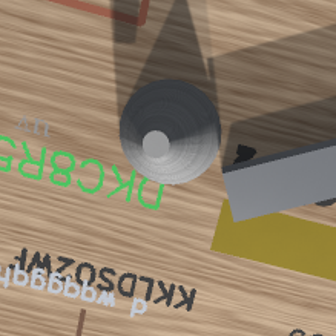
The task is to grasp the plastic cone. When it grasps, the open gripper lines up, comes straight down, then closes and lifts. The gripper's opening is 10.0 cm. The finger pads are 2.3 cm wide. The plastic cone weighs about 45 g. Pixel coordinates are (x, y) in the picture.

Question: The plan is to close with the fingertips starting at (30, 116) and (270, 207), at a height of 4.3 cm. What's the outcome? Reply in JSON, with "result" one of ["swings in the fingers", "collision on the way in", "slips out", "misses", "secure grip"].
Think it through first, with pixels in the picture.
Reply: Way in: clear.
The fingers overlap it by 2.5 cm from their tips.
Width at the pads: 2.2 cm
Once gripped, the pads press on it about 15° from head-on.
Weight: about 45 g
Center of mass: (166, 136), 0.5 cm horizontally from the middle of where it's gripped
The pads can hold that.
Answer: {"result": "secure grip"}
